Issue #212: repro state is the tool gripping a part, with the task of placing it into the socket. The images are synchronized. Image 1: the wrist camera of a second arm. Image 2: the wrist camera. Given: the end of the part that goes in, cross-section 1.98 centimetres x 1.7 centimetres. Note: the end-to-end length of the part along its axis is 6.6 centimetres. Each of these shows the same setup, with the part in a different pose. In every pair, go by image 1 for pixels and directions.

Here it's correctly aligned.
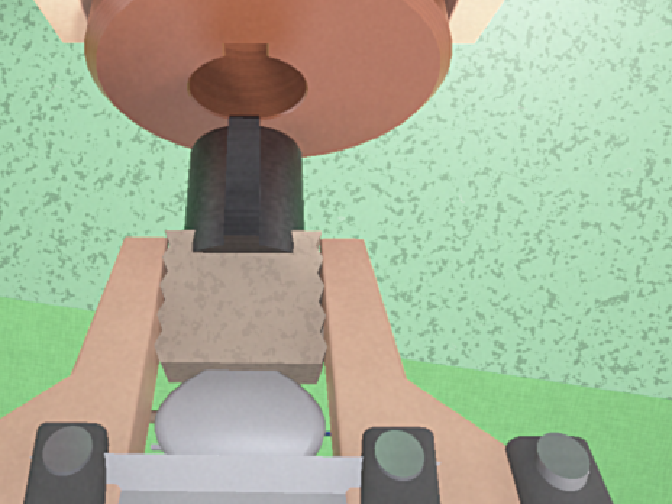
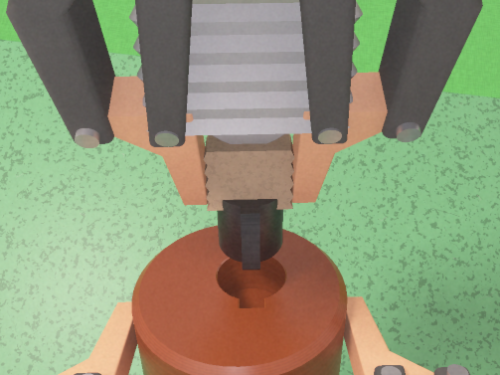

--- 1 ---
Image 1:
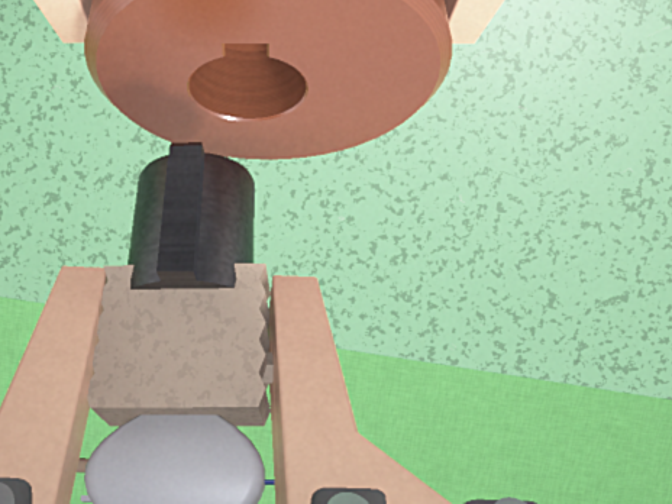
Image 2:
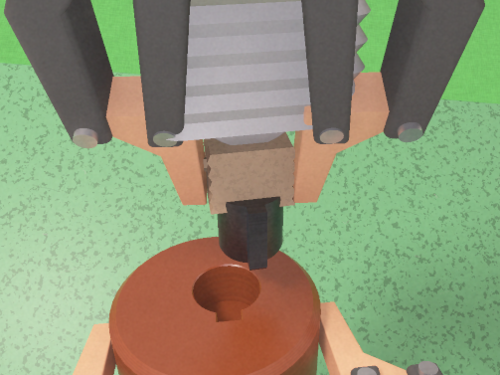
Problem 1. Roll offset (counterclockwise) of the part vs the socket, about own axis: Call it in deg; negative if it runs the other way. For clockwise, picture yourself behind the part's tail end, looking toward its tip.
4
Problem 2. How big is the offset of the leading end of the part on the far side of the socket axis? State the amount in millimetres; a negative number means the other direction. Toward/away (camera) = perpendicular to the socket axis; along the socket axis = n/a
-1

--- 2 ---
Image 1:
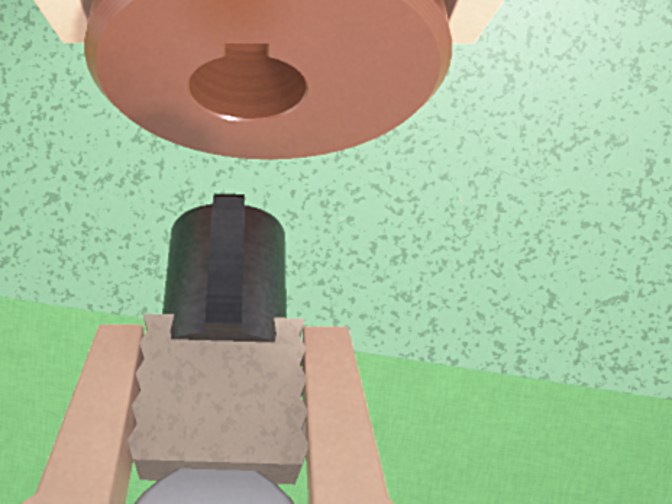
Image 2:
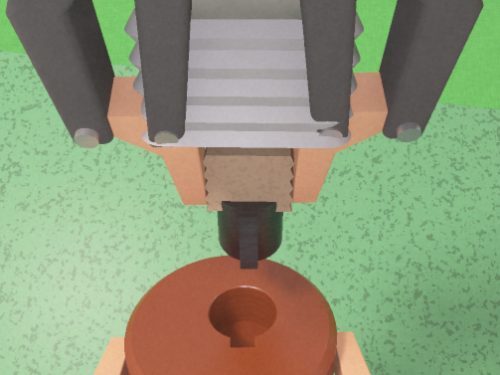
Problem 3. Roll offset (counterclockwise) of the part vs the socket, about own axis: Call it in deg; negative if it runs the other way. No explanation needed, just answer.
-3
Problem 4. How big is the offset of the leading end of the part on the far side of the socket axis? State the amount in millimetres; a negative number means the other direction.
5

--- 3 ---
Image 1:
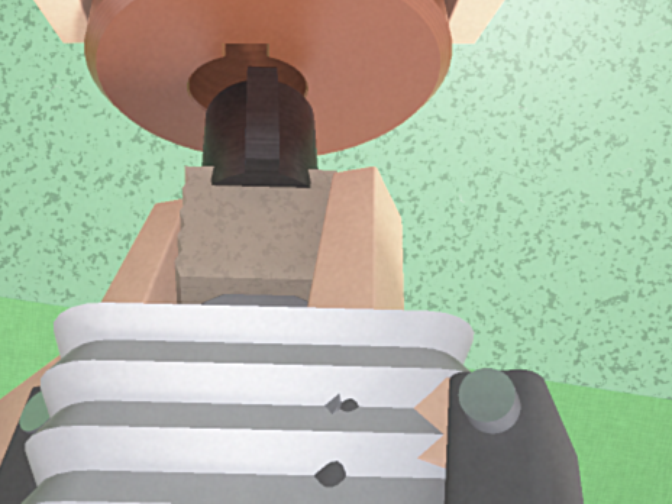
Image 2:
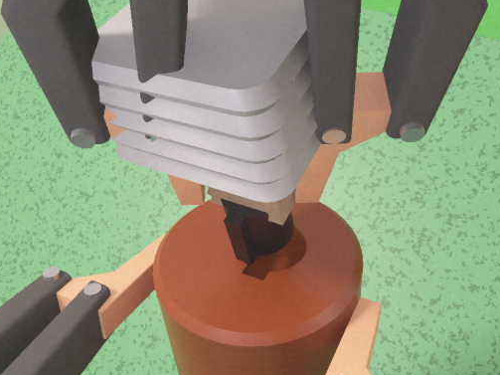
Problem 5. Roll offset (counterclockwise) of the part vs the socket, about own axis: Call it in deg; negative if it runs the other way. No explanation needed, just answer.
-2
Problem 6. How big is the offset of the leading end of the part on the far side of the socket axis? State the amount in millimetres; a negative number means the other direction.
-1
